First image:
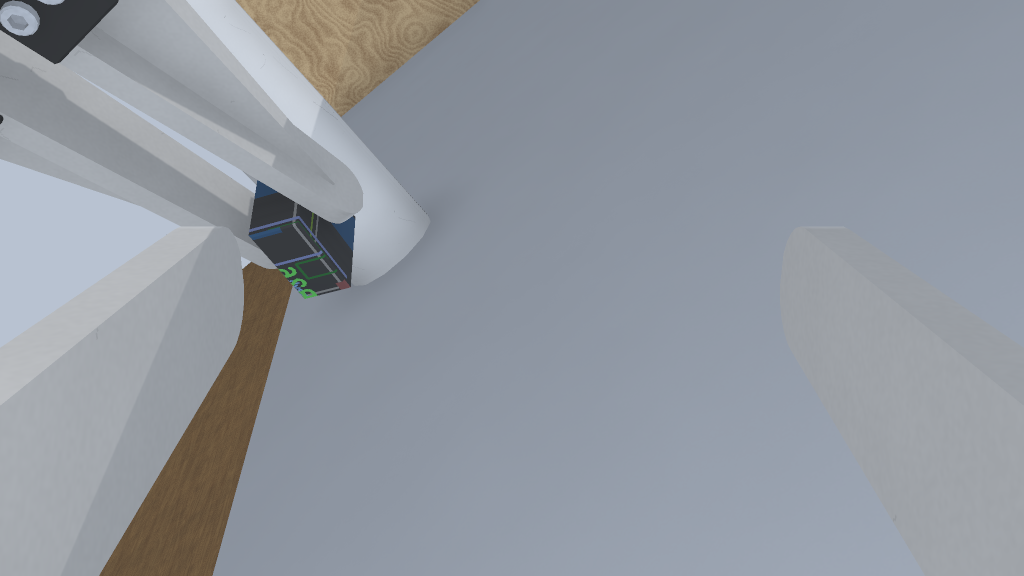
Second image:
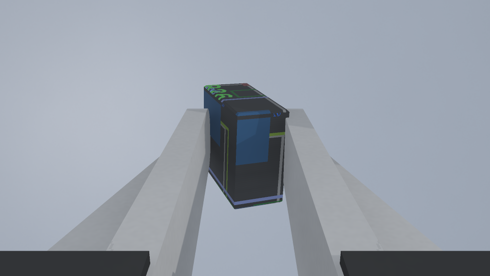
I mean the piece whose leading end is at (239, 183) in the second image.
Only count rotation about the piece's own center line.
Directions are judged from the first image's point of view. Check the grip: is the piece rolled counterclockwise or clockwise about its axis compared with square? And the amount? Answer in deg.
clockwise, 21 degrees
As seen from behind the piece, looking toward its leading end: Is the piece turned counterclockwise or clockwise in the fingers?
counterclockwise
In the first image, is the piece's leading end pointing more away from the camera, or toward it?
toward
